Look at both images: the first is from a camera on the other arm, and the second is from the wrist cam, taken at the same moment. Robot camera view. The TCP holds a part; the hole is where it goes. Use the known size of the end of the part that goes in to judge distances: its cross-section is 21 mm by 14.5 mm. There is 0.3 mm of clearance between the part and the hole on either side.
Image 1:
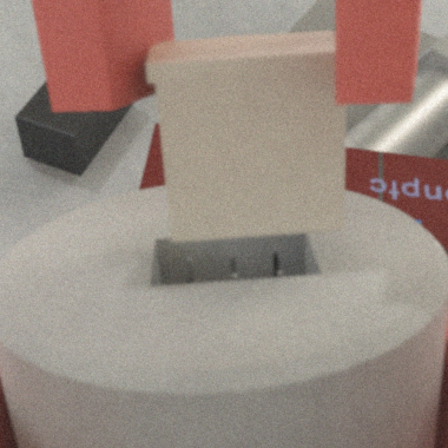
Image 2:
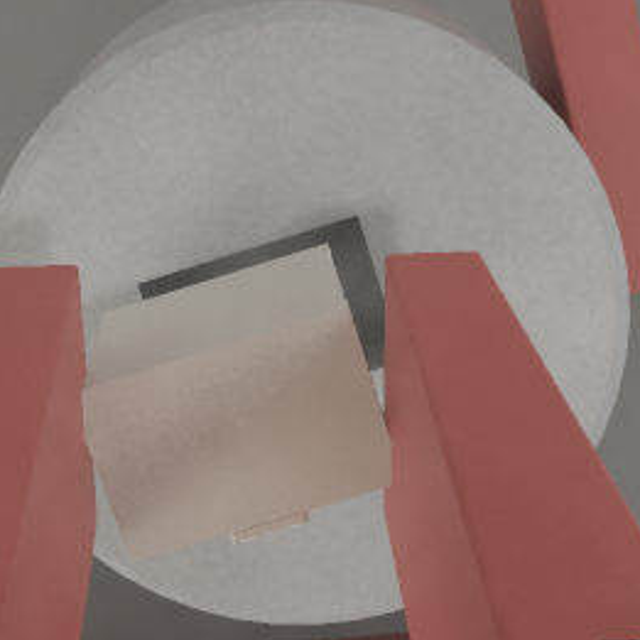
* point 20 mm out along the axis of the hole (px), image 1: [224, 104]
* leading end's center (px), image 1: [253, 215]
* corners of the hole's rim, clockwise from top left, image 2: [137, 283], [357, 214], [404, 361], [188, 426]
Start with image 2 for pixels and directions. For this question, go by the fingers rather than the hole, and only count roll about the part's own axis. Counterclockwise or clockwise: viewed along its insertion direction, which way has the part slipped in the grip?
It has slipped counterclockwise in the grip.
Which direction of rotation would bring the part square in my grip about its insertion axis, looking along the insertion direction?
Clockwise
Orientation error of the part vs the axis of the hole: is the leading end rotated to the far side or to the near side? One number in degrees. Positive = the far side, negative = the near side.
0
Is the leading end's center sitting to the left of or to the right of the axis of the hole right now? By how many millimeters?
2.9 mm left
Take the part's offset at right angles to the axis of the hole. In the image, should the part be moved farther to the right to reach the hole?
Yes
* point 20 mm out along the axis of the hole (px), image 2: [272, 398]
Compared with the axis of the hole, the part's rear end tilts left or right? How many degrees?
0°
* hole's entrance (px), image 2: [271, 323]
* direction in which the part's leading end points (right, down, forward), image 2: [0.02, -0.28, 0.96]
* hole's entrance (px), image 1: [233, 255]
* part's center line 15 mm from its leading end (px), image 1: [248, 98]
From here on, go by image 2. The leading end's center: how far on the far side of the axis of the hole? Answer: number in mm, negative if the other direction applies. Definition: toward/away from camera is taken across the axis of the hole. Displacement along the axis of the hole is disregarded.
0.9
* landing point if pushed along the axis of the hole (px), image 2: [240, 331]
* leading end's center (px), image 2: [240, 350]
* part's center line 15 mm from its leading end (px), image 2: [238, 410]
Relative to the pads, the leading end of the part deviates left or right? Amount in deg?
1° right
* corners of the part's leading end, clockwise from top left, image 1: [174, 202], [324, 191], [343, 231], [172, 243]
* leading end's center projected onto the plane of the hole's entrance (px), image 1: [255, 254]
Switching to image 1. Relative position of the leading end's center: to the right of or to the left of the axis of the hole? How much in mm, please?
3.0 mm right
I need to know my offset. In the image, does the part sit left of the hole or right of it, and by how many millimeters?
Right of it, 3.0 mm
